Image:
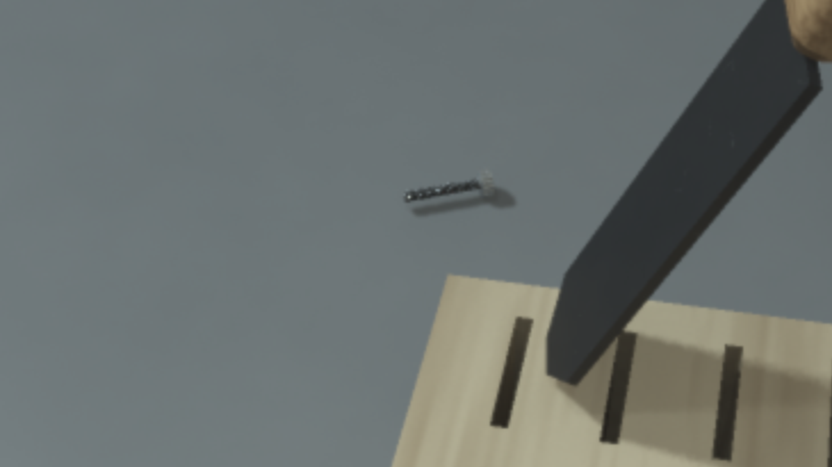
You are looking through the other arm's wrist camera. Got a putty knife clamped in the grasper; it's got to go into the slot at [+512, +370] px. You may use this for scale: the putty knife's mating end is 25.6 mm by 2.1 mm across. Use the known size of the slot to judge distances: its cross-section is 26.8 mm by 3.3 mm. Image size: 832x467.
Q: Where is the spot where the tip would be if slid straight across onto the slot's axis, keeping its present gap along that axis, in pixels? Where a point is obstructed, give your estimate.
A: x=512, y=363

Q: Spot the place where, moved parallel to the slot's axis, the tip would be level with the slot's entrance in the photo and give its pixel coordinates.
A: x=548, y=362

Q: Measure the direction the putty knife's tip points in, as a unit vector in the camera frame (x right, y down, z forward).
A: [-0.39, 0.49, 0.78]

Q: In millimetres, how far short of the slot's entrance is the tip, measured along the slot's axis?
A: 1.8 mm

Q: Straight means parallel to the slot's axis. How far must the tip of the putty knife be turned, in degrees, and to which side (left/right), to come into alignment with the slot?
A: 25.0 degrees, right

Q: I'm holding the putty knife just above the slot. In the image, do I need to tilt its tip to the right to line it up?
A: Yes

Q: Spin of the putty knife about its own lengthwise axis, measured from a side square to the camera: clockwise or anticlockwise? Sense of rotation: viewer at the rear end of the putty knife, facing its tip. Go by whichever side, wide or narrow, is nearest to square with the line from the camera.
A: anticlockwise

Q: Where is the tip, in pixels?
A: x=548, y=356

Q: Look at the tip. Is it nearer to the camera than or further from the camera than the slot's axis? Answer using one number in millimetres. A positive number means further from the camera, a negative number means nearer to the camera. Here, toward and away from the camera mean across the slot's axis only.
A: 2.3

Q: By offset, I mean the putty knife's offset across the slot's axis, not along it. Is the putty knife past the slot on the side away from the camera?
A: Yes

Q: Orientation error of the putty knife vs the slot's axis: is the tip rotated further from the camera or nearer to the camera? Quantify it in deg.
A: 0.5° further

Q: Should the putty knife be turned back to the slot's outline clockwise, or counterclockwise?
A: clockwise

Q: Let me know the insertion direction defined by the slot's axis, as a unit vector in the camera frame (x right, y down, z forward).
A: [0.03, 0.57, 0.82]

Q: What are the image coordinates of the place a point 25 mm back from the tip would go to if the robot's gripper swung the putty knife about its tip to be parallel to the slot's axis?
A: x=556, y=250

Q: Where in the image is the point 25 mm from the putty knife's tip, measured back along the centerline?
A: x=620, y=264
